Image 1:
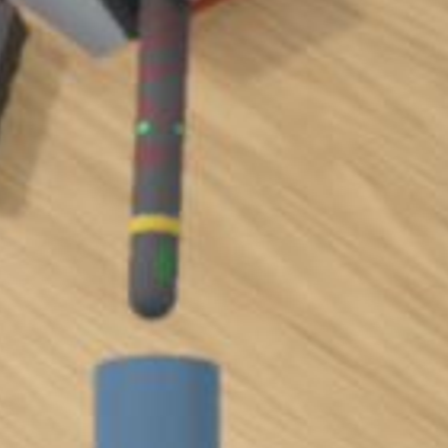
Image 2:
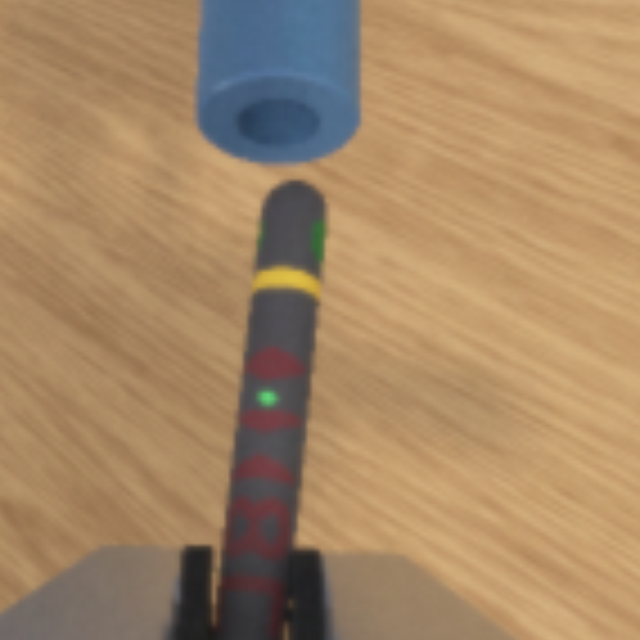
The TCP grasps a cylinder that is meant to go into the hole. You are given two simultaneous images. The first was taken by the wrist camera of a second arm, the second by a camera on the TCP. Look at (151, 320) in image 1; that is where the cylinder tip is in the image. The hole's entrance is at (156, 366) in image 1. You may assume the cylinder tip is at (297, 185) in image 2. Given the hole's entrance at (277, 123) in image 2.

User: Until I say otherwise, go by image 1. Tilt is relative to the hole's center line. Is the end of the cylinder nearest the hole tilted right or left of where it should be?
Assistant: left
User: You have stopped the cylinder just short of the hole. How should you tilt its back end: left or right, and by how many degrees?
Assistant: Left, 2.8°
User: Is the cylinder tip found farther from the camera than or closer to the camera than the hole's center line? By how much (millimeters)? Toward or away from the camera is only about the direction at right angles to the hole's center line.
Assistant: farther, 2.0 mm
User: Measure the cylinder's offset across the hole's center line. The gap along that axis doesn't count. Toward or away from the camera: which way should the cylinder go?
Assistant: Toward the camera
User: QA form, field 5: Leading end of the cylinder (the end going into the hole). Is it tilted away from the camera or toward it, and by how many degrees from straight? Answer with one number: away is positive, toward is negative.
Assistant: 3.4°
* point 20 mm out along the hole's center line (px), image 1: (155, 200)
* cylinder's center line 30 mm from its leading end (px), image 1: (162, 69)
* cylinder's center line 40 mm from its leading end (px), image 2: (251, 609)
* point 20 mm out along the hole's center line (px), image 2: (273, 319)
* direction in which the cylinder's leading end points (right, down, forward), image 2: [0.11, -0.94, 0.31]
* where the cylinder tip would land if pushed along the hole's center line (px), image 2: (298, 128)
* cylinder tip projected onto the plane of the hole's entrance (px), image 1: (151, 369)
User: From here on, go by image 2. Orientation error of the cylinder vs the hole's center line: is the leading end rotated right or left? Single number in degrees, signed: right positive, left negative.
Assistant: 4.4
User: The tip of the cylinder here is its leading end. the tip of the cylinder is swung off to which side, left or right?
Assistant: right
